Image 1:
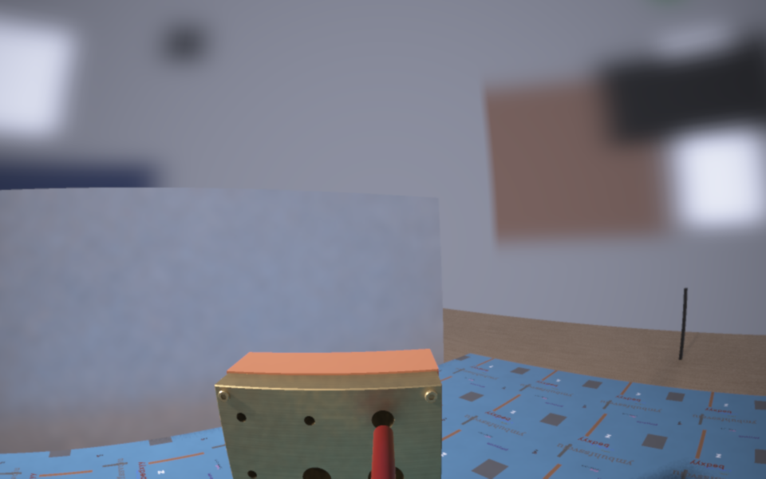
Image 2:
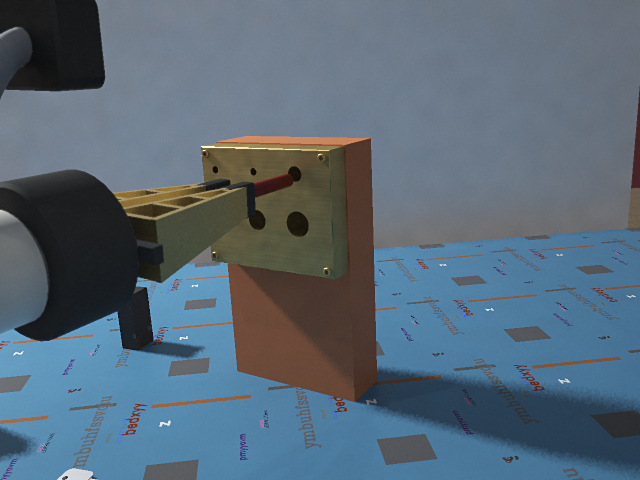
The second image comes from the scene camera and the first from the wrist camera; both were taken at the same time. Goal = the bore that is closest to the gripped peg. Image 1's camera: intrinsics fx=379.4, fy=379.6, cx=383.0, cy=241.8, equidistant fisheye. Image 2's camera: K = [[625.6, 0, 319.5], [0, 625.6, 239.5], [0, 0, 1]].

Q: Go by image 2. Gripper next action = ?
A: Move the gripped peg 2.7 mm toward the top of the picture and 0.7 mm toward the viewer. Then slide it straight in.
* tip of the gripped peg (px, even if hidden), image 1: [383, 433]
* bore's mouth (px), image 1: [382, 420]
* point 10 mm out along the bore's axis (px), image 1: [382, 429]
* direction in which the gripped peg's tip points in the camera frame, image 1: [0.00, 0.00, 1.00]
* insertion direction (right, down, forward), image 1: [0.00, 0.00, 1.00]
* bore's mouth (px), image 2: [294, 174]
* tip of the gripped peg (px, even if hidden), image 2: [288, 180]
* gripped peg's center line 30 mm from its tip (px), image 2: [262, 188]
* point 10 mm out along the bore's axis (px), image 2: [286, 176]
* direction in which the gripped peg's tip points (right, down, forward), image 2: [0.52, -0.25, 0.82]
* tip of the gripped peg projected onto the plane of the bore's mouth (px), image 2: [295, 178]
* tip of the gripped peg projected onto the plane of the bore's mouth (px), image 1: [383, 425]

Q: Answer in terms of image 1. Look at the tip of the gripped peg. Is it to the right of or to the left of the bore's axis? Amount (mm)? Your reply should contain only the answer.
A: right, 0.3 mm
